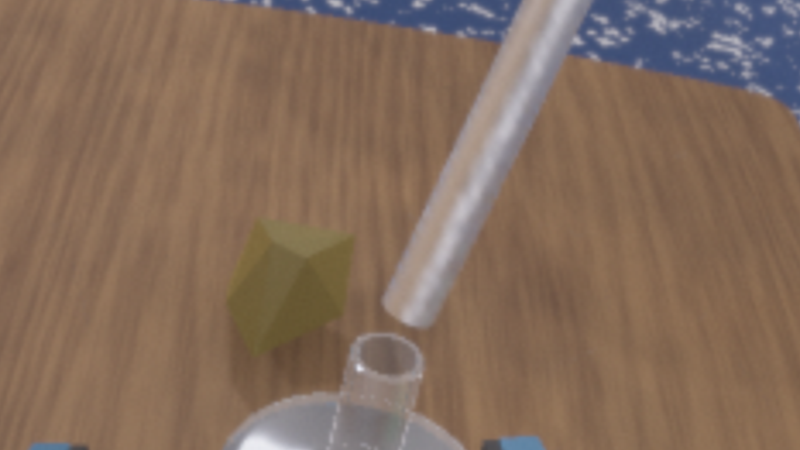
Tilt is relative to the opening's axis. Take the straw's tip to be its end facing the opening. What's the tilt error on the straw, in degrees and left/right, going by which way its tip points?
11° left
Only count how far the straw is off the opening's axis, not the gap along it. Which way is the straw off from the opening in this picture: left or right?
right
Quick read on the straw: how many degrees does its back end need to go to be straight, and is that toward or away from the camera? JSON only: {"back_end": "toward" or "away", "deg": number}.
{"back_end": "toward", "deg": 11}
